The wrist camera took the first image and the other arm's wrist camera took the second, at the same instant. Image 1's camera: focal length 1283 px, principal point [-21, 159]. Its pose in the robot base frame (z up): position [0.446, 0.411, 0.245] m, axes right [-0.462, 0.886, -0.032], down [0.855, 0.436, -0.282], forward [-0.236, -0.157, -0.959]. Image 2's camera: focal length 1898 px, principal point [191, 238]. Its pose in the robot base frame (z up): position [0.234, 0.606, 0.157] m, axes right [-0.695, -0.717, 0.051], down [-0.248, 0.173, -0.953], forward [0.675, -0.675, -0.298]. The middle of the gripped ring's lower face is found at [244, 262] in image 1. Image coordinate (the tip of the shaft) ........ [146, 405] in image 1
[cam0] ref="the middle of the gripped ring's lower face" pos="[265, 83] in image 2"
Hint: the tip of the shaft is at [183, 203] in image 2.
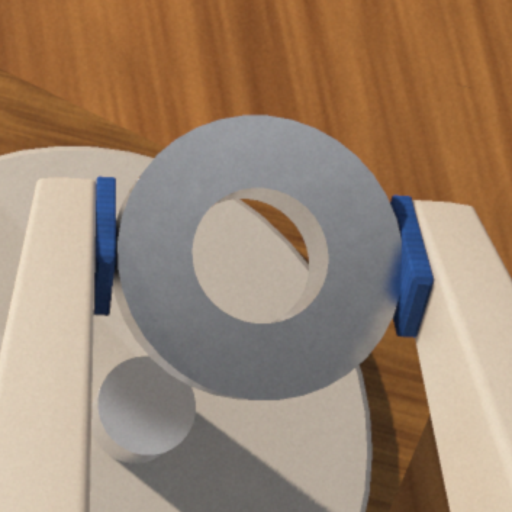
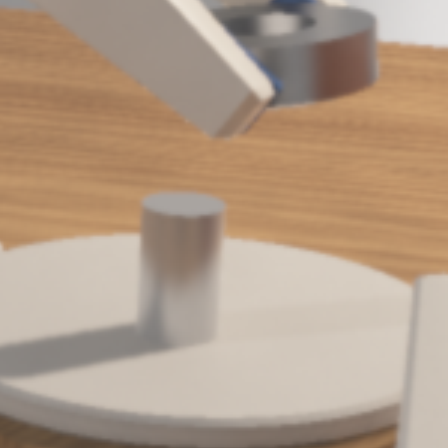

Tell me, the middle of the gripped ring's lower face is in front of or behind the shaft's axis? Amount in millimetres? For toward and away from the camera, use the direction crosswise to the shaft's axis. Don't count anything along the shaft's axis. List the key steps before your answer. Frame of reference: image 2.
Leading end at [265, 83], shaft at [183, 203]
Gap along the axis ≈ 21.7 mm
Pushed straight on, it lands at [256, 234]
Its miss has a component of 26.4 px toward the viewer
Scale that way ≈ 2.0 px/mm
Offset = 26.4 / 2.0 = 13.2 mm
Answer: 13.2 mm in front
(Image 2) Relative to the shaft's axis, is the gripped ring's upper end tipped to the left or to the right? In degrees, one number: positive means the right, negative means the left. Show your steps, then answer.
Leading end at [265, 83]
10 mm back along its center line: [261, 10]
If it were straight, that would be at [270, 10]
The difference has a component of 8.5 px to the left
At about 7.4 px/mm, that's 8.5 / 7.4 = 1.1 mm
Its upper end leans asin(1.1 / 10) = 6° that way, so its leading end points to the right
Answer: -6
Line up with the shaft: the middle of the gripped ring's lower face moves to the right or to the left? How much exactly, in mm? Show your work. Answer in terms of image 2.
Leading end at [265, 83], shaft at [183, 203]
Gap along the axis ≈ 21.7 mm
Pushed straight on, it lands at [256, 234]
Its miss has a component of 73.9 px to the right
Scale that way ≈ 6.96 px/mm
Offset = 73.9 / 6.96 = 10.6 mm
Answer: 10.6 mm left
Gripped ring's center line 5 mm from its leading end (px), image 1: [254, 257]
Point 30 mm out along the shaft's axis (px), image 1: [173, 377]
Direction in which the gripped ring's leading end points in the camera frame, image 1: [-0.01, 0.17, 0.98]
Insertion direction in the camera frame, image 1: [0.03, 0.28, 0.96]
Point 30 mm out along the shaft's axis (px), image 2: [194, 1]
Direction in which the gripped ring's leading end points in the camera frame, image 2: [0.06, 0.95, 0.30]
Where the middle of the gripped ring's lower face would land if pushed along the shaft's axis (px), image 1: [217, 296]
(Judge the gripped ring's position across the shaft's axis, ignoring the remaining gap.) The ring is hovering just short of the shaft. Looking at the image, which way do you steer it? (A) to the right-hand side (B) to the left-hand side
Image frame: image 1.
B
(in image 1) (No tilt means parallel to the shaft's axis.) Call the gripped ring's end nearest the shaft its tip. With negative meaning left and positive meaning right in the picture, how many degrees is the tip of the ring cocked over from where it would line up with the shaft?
-2°
